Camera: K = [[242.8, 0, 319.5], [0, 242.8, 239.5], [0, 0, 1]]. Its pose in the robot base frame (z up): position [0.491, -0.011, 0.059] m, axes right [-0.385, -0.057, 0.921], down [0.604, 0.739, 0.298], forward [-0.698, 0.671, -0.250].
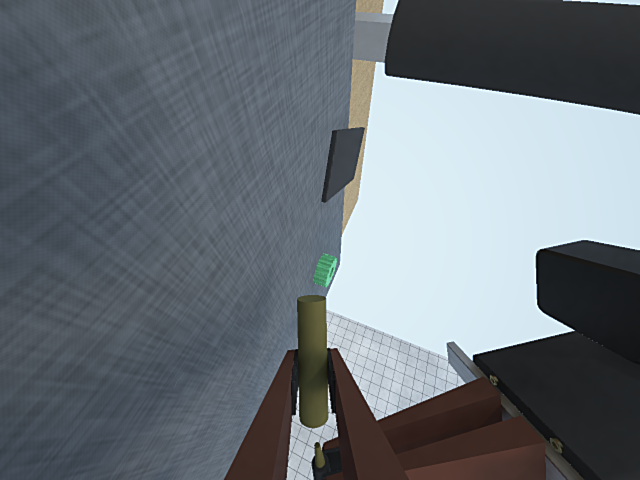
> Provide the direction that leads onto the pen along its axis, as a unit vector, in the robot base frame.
[0.38, 0.86, 0.35]
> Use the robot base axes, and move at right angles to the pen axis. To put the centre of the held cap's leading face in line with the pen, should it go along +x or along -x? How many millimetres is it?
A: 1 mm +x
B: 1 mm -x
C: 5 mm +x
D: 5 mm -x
C
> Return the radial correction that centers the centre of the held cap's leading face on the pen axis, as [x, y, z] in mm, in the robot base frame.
[4.6, -2.9, 2.2]
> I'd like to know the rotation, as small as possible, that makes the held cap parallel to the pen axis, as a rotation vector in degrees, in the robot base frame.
[0, -5, 13]
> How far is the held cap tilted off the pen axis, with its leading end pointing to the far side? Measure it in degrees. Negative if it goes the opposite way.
-11.2
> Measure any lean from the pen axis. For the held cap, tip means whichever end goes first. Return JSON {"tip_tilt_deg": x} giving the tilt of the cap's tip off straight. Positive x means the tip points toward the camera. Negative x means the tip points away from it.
{"tip_tilt_deg": 11.2}
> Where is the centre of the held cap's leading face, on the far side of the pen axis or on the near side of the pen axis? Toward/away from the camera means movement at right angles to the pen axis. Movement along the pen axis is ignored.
Far side
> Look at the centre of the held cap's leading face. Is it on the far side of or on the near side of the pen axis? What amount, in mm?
6 mm to the far side
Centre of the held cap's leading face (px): [313, 417]
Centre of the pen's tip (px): [317, 445]
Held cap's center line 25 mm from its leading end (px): [312, 366]
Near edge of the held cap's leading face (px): [316, 428]
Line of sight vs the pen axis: 37.7 degrees
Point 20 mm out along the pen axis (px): [311, 410]
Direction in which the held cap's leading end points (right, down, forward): [0.02, 1.00, 0.01]
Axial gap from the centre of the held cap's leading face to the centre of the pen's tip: 9 mm
